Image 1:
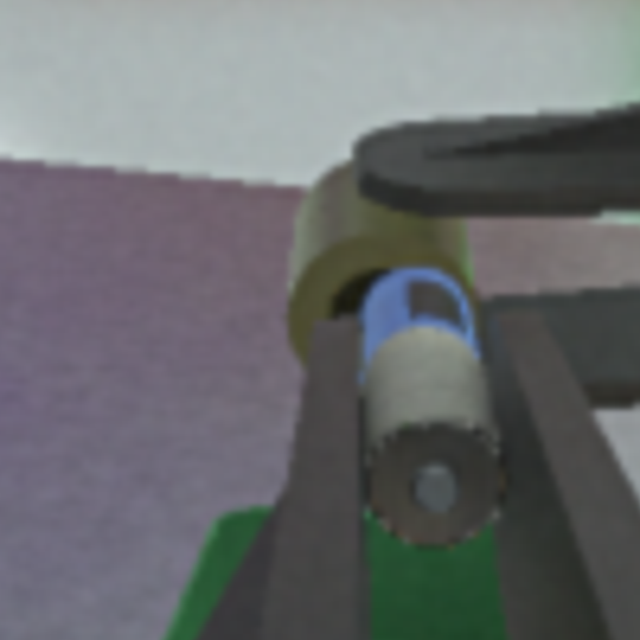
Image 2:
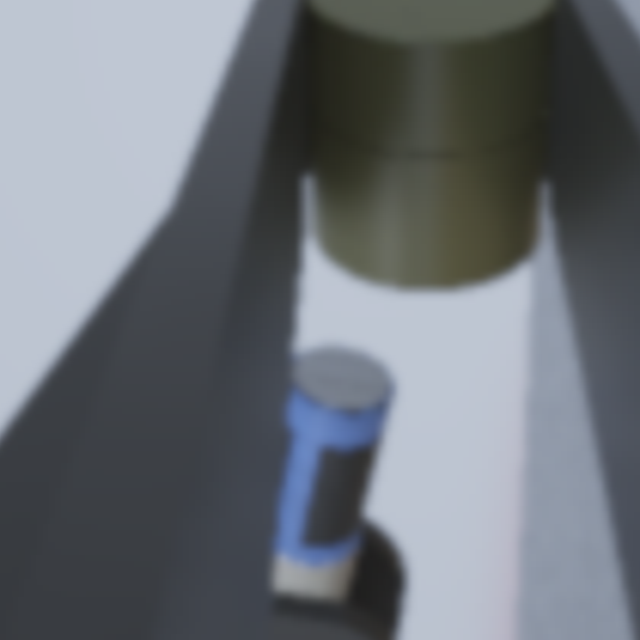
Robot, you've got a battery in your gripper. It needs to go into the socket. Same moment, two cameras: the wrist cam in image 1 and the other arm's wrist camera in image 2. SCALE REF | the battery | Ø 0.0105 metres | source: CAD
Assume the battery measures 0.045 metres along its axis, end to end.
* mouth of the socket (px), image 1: x=382, y=320
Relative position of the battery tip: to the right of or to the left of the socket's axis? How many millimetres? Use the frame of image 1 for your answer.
3.5 mm right
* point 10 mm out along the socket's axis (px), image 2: x=425, y=314
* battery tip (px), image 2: x=342, y=376
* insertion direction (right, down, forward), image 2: [0.00, -0.90, -0.43]
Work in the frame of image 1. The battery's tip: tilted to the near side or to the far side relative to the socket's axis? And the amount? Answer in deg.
10 degrees to the far side
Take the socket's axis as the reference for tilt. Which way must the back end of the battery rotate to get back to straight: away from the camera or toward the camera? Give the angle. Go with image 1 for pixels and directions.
Away from the camera, 10°
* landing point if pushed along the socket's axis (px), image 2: x=339, y=244
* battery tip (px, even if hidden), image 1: x=415, y=318
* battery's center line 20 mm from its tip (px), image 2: x=310, y=523
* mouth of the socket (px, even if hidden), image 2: x=426, y=225
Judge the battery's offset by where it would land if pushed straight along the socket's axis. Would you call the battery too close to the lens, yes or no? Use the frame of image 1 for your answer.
Yes
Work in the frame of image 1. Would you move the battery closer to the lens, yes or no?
No
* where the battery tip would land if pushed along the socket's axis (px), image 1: x=411, y=255
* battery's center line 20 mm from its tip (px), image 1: x=423, y=381
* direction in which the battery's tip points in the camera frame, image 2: [0.18, -0.89, -0.42]
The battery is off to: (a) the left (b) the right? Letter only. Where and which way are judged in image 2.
a
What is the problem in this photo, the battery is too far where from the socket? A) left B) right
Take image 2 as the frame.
A
